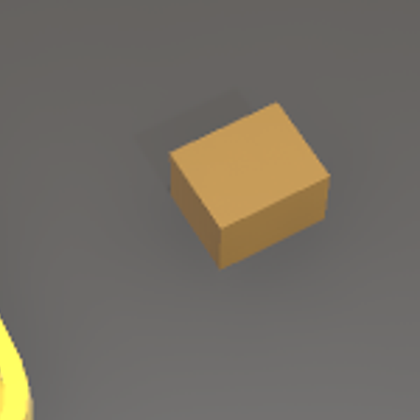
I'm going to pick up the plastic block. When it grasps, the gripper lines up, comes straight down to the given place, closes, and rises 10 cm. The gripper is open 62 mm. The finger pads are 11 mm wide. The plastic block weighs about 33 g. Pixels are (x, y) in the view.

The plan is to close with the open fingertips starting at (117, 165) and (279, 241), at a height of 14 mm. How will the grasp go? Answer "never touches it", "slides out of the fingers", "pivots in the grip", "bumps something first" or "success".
slides out of the fingers
